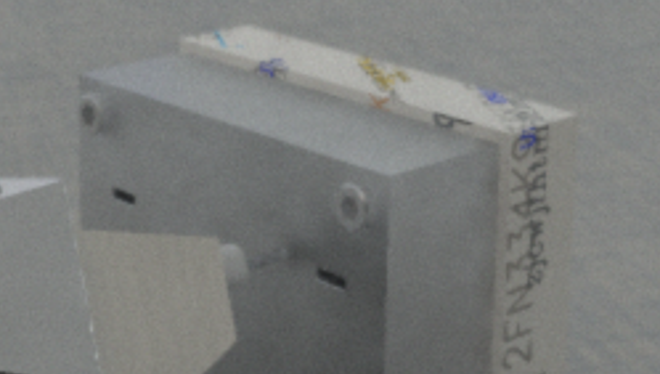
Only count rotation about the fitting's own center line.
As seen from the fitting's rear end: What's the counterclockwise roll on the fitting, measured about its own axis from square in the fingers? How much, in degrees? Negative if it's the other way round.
13.7
